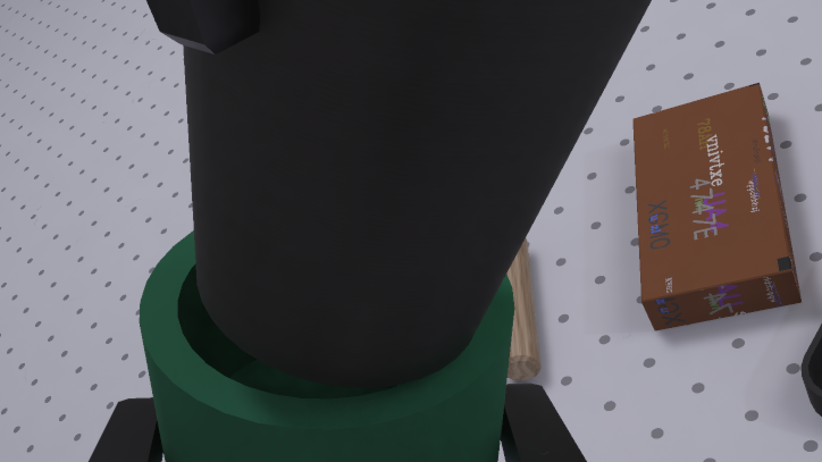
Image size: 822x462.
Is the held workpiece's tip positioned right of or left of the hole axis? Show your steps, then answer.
Tip at [340, 282], hole at [326, 294]
Gap along the axis ≈ 3.6 mm
Pushed straight in, it lands at [340, 304]
Its miss has a component of 14.0 px right
Scale that way ≈ 7.68 px/mm
Offset = 14.0 / 7.68 = 1.8 mm
Answer: right
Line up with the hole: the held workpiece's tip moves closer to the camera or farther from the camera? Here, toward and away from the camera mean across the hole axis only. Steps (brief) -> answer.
Tip at [340, 282], hole at [326, 294]
Gap along the axis ≈ 3.6 mm
Pushed straight in, it lands at [340, 304]
Its miss has a component of 10.0 px closer to the camera
Scale that way ≈ 4.82 px/mm
Offset = 10.0 / 4.82 = 2.1 mm
Answer: farther
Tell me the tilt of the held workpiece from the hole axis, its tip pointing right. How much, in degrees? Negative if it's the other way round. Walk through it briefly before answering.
Tip at [340, 282]
30 mm back along its center line: [385, 76]
If it were straight, that would be at [334, 65]
The difference has a component of 50.2 px right
At about 9.2 px/mm, that's 50.2 / 9.2 = 5.5 mm
Its back end leans asin(5.5 / 30) = 11° that way, so its tip points left
Answer: -11
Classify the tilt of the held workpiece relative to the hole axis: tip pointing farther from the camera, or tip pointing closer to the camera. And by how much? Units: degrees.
farther, 3 deg
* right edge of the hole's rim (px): [474, 289]
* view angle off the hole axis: 51 deg
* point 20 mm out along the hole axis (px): [321, 163]
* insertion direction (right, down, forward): [0.03, 0.77, 0.63]
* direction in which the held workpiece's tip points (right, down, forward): [-0.16, 0.73, 0.67]
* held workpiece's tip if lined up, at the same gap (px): [325, 272]
